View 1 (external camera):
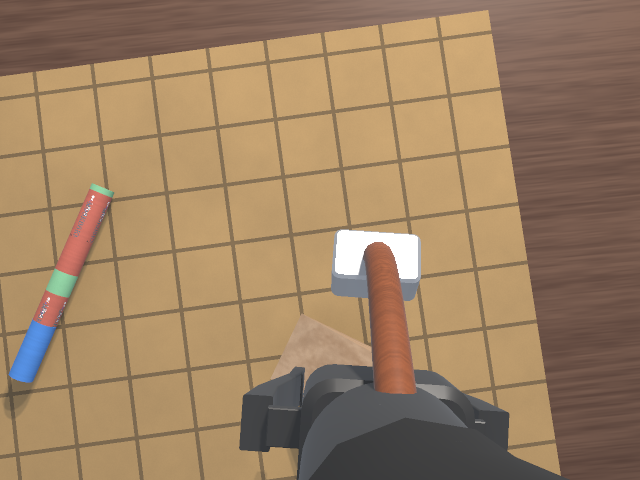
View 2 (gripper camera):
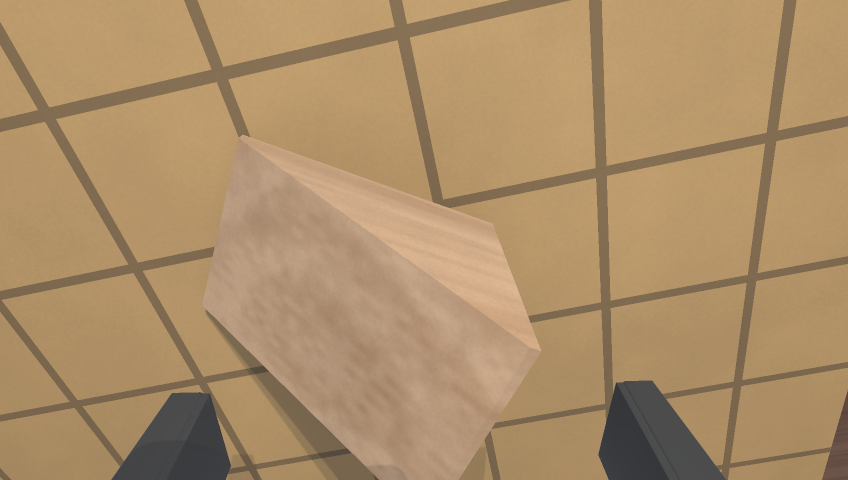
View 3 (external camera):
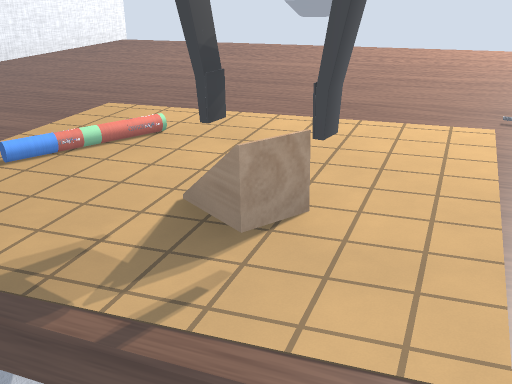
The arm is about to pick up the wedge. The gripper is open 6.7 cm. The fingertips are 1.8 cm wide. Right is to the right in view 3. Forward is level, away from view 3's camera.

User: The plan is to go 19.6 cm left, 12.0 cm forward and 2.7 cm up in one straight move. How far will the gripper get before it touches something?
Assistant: All the way
